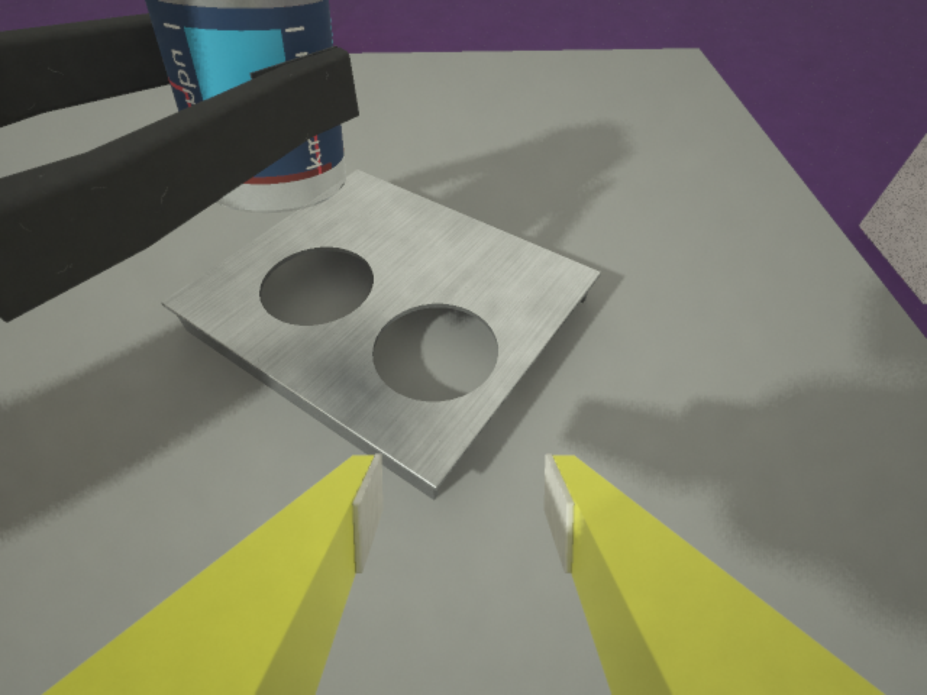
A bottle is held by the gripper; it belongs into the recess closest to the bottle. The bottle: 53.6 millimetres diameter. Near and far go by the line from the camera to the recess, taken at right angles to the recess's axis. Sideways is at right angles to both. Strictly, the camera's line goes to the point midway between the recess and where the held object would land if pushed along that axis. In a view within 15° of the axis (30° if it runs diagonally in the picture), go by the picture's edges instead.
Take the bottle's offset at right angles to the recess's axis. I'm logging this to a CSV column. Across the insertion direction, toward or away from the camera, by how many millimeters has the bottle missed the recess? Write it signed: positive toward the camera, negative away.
4.7
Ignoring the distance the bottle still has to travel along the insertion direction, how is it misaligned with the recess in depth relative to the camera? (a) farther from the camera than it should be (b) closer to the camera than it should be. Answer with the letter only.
b
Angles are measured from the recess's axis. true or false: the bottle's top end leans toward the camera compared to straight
false
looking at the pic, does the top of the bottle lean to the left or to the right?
right
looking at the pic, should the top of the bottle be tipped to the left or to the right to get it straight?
left
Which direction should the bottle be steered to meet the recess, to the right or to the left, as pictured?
It should be steered to the right.
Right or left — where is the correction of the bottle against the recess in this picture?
Right
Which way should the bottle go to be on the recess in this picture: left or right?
right
